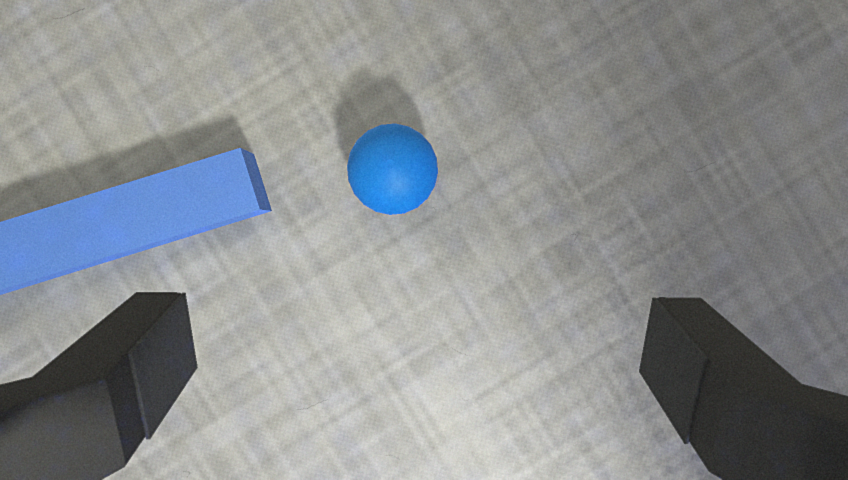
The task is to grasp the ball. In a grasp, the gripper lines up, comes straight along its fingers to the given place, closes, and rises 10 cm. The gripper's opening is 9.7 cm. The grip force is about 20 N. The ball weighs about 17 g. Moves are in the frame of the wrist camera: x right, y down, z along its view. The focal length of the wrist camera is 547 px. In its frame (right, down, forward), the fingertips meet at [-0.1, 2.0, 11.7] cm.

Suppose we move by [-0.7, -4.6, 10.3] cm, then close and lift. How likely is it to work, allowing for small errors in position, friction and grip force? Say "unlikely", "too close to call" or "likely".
too close to call

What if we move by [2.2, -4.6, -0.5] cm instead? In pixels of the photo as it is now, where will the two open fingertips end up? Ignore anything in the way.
[290, 110] and [762, 116]

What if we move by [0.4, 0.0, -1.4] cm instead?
[181, 343] and [695, 348]

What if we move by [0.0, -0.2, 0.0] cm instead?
[192, 320] and [645, 325]

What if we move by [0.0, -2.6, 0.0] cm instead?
[192, 208] and [645, 214]
